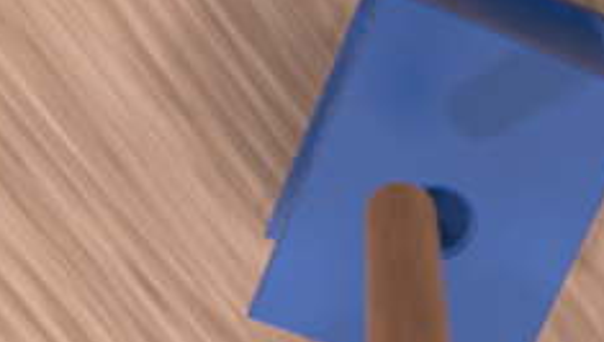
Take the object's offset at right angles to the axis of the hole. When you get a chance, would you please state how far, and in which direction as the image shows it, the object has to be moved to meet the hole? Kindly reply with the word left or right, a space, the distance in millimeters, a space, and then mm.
right 3.8 mm
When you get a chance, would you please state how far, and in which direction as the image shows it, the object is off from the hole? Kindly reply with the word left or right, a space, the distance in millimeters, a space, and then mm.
left 3.8 mm
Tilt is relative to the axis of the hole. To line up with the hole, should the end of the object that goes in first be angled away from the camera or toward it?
toward
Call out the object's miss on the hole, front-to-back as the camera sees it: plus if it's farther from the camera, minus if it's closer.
-8.9 mm
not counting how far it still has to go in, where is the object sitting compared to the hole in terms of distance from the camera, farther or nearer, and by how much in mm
nearer, 8.9 mm
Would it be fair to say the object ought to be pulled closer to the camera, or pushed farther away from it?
pushed
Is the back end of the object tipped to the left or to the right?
right
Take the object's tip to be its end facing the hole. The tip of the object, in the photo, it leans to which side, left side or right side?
left
